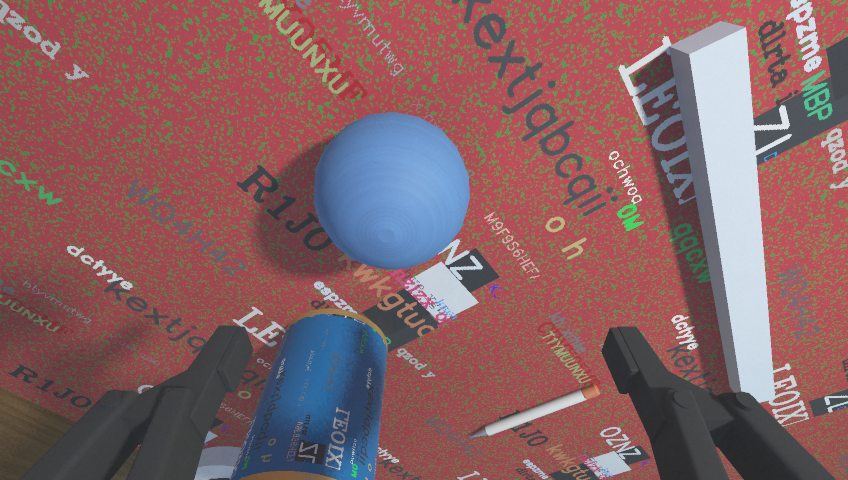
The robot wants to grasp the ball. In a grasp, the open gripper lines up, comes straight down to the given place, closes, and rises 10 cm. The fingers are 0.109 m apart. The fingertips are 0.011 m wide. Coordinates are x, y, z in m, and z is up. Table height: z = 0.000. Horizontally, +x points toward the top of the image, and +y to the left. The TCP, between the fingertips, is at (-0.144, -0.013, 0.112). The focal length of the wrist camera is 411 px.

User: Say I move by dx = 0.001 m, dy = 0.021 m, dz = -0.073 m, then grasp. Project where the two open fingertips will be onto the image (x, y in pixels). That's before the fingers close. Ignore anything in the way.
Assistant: (260, 211) and (501, 211)

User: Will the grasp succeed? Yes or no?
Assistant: Yes

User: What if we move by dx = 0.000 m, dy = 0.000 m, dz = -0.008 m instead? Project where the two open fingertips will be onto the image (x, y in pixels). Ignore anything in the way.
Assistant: (258, 318) and (595, 319)

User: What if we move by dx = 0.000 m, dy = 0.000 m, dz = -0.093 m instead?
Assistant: (316, 193) and (537, 193)

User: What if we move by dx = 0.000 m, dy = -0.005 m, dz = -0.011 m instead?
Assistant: (277, 312) and (608, 313)

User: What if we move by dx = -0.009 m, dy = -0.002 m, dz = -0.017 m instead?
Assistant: (277, 317) and (585, 317)
